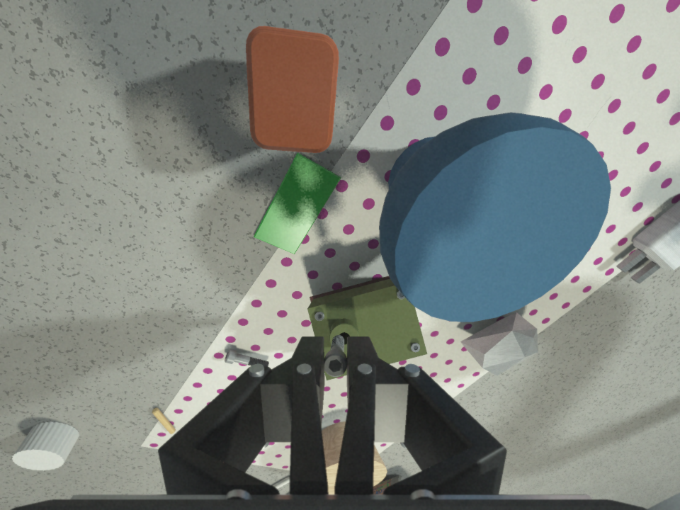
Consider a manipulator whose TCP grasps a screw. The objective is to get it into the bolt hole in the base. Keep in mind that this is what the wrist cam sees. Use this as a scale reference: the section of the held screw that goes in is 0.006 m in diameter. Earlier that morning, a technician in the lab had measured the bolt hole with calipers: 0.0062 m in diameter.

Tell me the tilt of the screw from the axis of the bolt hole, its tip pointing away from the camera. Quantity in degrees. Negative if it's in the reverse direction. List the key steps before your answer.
Tip at (338, 340)
20 mm back along its center line: (336, 356)
If it were straight, that would be at (337, 354)
The difference has a component of 1.4 px further from the camera
At about 2.38 px/mm, that's 1.4 / 2.38 = 0.6 mm
Its rear end leans asin(0.6 / 20) = 2° that way, so its tip points nearer to the camera
So: -2
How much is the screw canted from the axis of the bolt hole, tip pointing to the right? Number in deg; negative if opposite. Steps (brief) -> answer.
Tip at (338, 340)
20 mm back along its center line: (336, 356)
If it were straight, that would be at (337, 354)
The difference has a component of 1.3 px to the left
At about 2.39 px/mm, that's 1.3 / 2.39 = 0.5 mm
Its rear end leans asin(0.5 / 20) = 1° that way, so its tip points to the right
So: 1
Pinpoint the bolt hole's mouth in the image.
(344, 338)
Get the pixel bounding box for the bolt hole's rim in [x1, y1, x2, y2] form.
[338, 332, 350, 344]
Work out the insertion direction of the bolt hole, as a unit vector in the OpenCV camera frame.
[0.01, -0.01, 1.00]
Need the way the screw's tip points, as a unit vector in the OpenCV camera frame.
[0.04, -0.04, 1.00]
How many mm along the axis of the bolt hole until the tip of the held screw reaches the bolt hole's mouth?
6.0 mm
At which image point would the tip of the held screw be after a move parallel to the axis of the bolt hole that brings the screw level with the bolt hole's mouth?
(338, 337)
